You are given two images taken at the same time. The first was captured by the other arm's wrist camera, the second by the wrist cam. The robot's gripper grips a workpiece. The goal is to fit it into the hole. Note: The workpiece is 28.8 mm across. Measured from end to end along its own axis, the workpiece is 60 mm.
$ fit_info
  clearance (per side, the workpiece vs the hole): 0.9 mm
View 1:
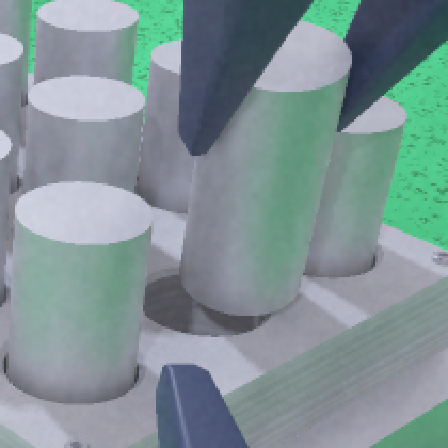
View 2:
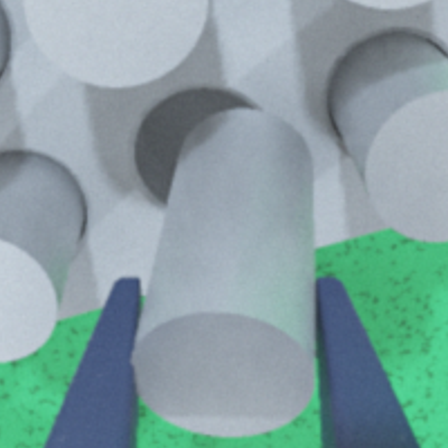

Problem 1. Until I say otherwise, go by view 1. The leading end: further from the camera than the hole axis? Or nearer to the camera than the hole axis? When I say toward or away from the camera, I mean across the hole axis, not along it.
further
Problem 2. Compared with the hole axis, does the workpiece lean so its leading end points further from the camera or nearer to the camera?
further
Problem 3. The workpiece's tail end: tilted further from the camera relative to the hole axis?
no
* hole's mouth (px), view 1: (202, 299)
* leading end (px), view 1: (239, 275)
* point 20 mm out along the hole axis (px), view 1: (213, 225)
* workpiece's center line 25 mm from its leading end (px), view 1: (255, 191)
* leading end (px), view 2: (245, 168)
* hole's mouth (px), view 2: (203, 155)
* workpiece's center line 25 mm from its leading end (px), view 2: (237, 239)
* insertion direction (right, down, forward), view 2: [0.00, -0.56, 0.83]
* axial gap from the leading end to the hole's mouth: 5 mm
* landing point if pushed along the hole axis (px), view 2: (244, 158)
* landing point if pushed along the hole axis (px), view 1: (236, 294)
